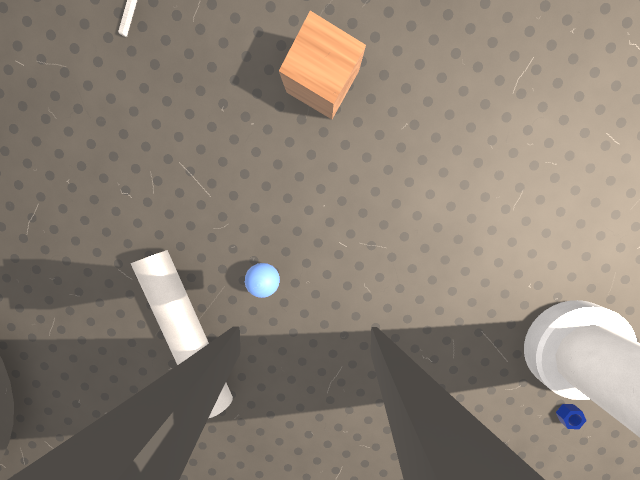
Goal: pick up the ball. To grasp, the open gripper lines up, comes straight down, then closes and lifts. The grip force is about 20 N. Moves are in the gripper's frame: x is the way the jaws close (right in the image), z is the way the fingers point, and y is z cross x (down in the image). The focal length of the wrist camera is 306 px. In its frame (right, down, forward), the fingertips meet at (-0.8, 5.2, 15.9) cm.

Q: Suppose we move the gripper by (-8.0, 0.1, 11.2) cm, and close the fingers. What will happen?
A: A finger hits the ball on the way in.

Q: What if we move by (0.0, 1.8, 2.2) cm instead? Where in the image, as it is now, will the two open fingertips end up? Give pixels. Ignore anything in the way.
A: (251, 350) and (364, 350)

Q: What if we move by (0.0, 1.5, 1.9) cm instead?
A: (249, 348) and (364, 349)
